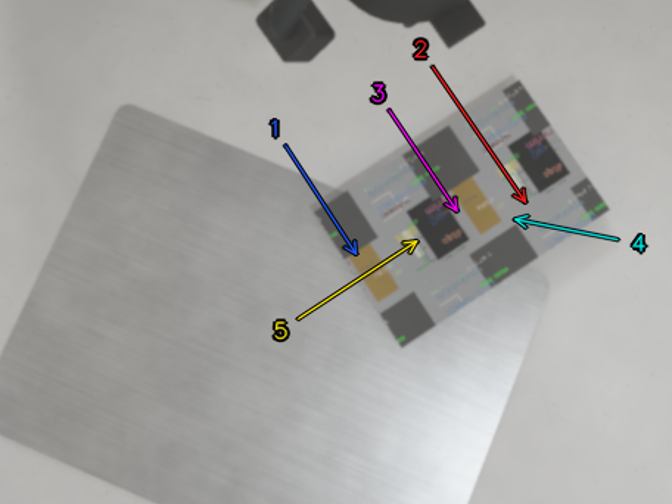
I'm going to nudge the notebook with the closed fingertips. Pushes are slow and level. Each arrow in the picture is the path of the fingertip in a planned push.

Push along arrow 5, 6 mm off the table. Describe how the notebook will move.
It slides along with almost no turn.
